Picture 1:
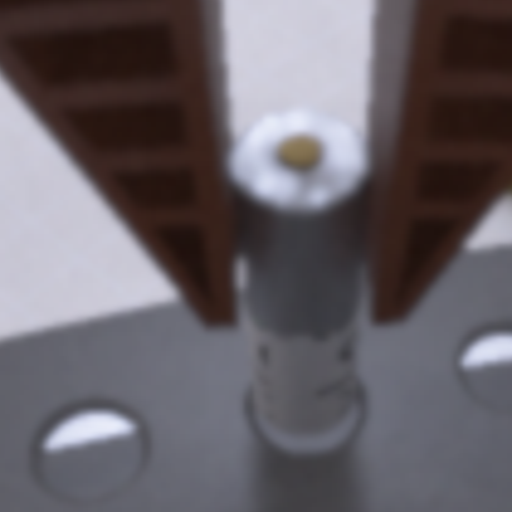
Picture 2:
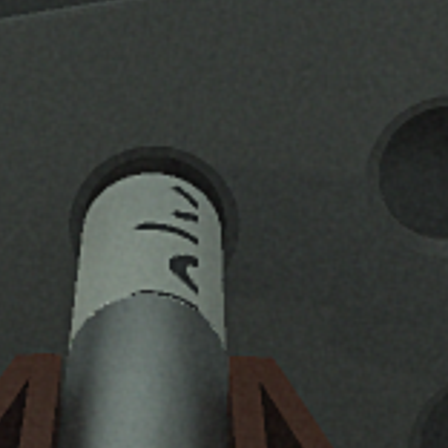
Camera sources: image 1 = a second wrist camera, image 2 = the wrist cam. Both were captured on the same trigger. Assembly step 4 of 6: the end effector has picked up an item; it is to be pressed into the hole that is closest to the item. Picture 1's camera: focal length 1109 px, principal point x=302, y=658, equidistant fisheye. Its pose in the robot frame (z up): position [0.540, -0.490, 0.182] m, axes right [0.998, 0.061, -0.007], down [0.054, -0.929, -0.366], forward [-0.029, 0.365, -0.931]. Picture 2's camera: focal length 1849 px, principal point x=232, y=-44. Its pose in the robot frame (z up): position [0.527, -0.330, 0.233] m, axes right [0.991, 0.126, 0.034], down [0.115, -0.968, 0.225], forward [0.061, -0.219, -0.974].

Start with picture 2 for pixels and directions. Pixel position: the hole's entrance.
x=154, y=226

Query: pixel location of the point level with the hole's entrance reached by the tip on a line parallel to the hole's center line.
x=152, y=225

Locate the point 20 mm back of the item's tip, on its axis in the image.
x=148, y=334

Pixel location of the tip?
x=152, y=234

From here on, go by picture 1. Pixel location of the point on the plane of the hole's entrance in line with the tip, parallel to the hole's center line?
x=304, y=403

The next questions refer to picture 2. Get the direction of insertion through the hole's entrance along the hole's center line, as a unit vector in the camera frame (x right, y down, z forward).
[-0.03, -0.22, 0.97]

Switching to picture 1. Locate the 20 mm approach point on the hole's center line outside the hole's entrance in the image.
x=306, y=315

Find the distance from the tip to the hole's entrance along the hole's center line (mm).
2.6

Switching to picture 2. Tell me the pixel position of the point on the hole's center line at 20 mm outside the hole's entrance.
x=152, y=305

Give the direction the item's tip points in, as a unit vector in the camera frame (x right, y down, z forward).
[-0.02, -0.32, 0.95]

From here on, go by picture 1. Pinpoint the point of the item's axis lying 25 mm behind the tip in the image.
x=303, y=292

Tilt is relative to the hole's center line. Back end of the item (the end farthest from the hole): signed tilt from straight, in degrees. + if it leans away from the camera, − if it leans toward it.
-6°

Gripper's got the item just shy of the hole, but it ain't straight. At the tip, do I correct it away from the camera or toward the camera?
Toward

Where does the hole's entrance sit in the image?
x=306, y=404

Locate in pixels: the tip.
x=304, y=393
